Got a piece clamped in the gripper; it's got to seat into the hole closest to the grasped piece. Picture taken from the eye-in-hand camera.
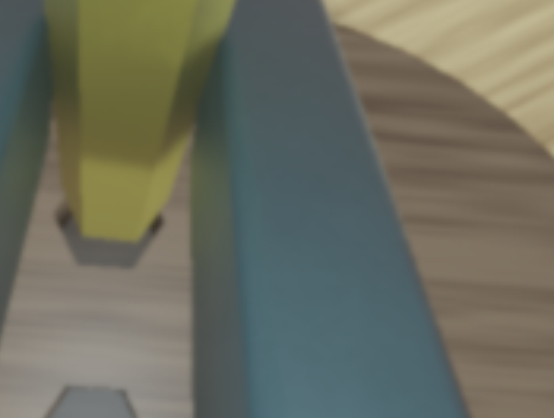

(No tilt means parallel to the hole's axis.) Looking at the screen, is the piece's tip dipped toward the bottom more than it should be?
Yes
